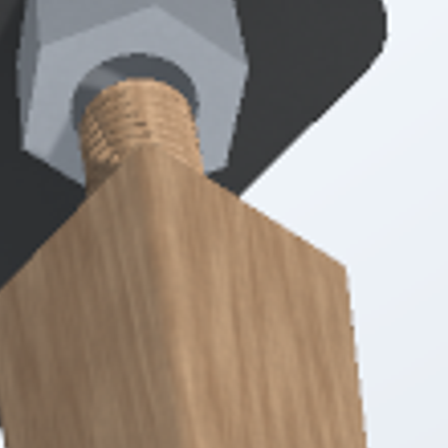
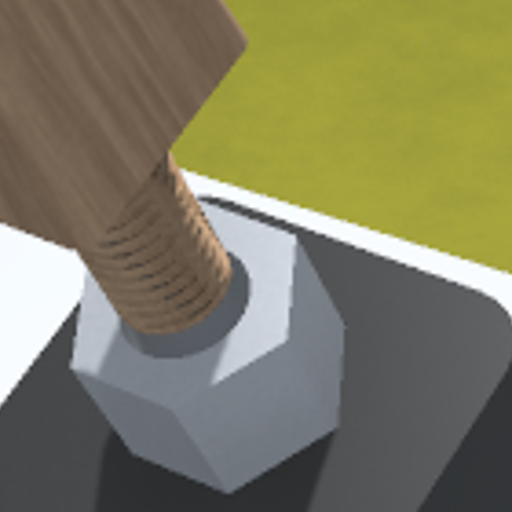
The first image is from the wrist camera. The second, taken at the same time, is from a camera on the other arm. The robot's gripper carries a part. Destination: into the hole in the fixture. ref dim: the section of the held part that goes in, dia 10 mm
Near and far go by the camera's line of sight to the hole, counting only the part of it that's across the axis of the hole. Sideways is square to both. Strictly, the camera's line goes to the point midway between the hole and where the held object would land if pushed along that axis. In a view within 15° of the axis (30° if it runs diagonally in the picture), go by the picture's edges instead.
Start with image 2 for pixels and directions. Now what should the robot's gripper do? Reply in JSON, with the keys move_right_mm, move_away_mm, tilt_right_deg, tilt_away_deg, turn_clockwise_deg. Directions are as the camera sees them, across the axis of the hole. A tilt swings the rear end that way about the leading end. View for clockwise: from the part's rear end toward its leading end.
{"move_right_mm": 0.1, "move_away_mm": 0.1, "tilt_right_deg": 0, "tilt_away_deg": 0, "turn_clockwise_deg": 0}
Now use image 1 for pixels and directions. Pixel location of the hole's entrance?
(134, 108)
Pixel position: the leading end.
(136, 125)
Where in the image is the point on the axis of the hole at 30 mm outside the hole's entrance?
(166, 328)
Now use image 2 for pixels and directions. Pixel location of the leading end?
(174, 286)
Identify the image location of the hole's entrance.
(184, 301)
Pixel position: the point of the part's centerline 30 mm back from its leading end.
(24, 45)
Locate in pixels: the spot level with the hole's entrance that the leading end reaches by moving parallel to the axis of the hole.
(184, 302)
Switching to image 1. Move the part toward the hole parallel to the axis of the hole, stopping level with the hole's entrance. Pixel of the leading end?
(134, 109)
